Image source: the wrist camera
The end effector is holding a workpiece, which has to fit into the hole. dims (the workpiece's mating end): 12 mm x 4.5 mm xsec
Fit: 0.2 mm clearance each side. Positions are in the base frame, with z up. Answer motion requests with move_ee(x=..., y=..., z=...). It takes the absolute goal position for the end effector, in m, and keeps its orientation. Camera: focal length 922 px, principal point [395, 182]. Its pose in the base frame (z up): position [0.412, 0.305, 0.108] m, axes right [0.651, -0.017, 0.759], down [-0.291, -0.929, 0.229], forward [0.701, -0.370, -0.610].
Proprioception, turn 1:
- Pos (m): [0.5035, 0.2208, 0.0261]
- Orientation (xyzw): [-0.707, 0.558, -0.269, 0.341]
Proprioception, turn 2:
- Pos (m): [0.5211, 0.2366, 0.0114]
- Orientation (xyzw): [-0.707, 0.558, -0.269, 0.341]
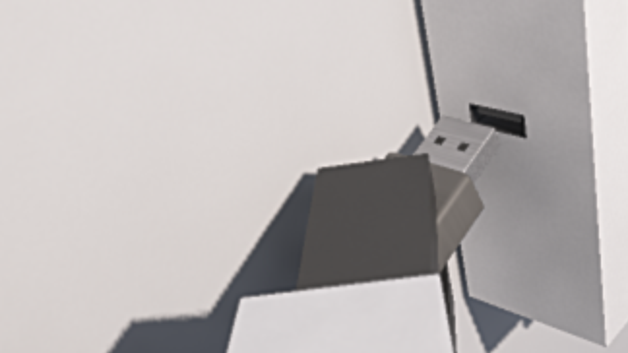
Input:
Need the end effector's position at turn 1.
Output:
[0.5035, 0.2208, 0.0261]
